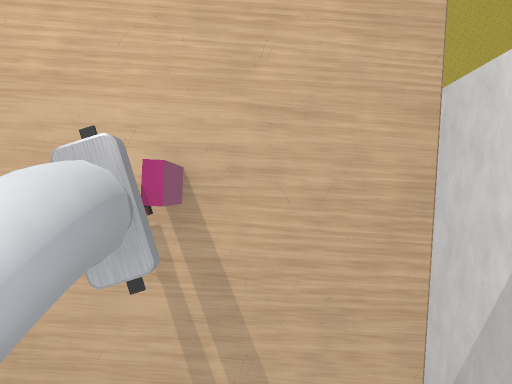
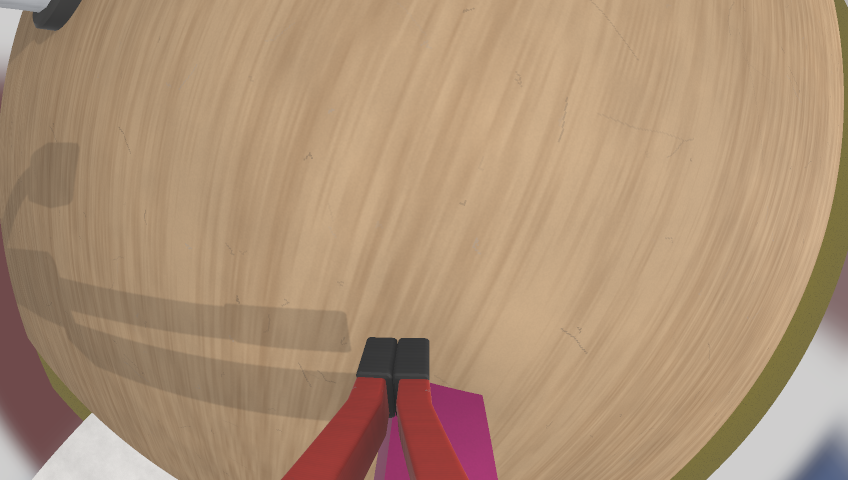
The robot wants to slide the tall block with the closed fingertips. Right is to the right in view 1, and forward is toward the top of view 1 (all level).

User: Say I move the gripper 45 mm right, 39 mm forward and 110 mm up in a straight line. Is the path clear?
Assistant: No.
